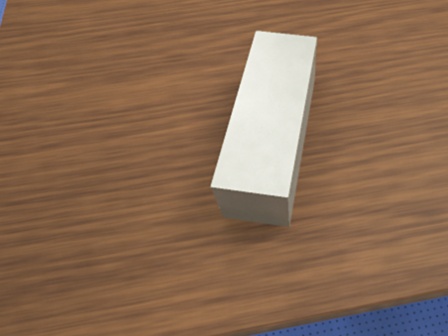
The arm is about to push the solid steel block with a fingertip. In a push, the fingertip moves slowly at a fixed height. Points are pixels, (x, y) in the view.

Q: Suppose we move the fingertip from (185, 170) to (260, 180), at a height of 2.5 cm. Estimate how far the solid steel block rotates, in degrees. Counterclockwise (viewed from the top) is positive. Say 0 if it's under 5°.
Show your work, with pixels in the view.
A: In the view, it goes mostly right.
The center of mass is at (271, 123). Projected to the push's height, it's at (272, 127).
The push's line passes below the center of mass.
Pushing right, below the center of mass, turns it counterclockwise.
Answer: 23
